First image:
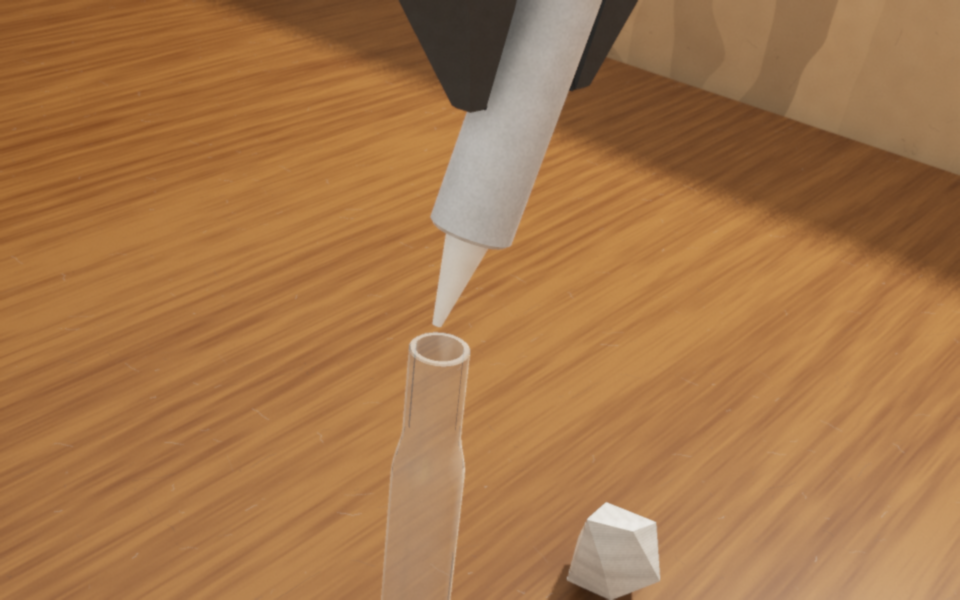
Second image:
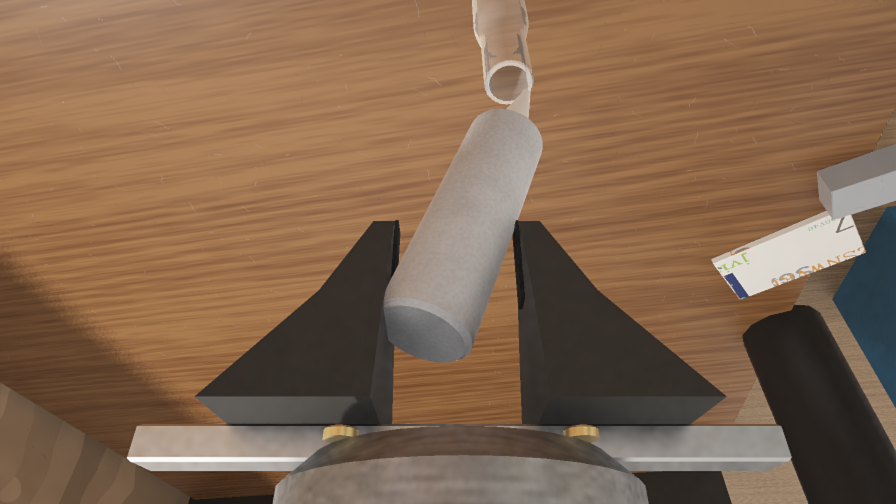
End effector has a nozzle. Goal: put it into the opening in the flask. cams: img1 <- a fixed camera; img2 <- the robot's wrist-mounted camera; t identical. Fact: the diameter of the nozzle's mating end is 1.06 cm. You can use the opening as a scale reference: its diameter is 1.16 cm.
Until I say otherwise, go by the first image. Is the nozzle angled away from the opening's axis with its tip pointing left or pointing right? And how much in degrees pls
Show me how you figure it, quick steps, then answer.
Tip at (436, 324)
50 mm back along its center line: (511, 116)
If it were straight, that would be at (456, 117)
The difference has a component of 56.3 px right
At about 4.74 px/mm, that's 56.3 / 4.74 = 11.9 mm
Its rear end leans asin(11.9 / 50) = 14° that way, so its tip points left
Answer: 14 degrees left

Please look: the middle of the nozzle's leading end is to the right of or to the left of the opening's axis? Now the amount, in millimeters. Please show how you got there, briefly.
Tip at (436, 324), opening at (439, 347)
Gap along the axis ≈ 9.1 mm
Pushed straight in, it lands at (433, 358)
Its miss has a component of 4.9 px left
Scale that way ≈ 4.31 px/mm
Offset = 4.9 / 4.31 = 1.1 mm
Answer: 1.1 mm left

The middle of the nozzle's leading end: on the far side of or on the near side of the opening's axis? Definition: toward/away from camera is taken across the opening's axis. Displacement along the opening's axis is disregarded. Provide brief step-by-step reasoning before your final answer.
The first image: tip at (436, 324), opening at (439, 347)
The second image: tip at (526, 92), opening at (508, 83)
Let g be the gap along the axis, d the offset away from the first image's camera, and s the offset to the right in the first image
s ≈ -1.1 mm
In the first image it looks 5.1 mm out along the axis: 0.85 g + 0.53 d = 5.1
In the second image it looks 4.5 mm across the axis (right is positive): -0.8 d - 0.59 s = 4.5
Solving: g = 9.0 mm, d = -4.8 mm
Answer: Near side

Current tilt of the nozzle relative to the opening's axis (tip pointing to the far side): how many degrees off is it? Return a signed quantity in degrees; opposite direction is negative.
-13
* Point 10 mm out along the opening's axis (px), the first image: (443, 311)
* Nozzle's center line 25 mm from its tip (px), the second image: (503, 145)
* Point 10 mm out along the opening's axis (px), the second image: (511, 103)
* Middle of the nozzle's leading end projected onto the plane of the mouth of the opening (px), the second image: (523, 75)

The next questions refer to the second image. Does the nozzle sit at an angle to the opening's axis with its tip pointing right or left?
Right

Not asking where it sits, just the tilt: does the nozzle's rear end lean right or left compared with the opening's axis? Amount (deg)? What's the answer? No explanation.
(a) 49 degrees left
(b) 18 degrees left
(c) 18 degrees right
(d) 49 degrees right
b
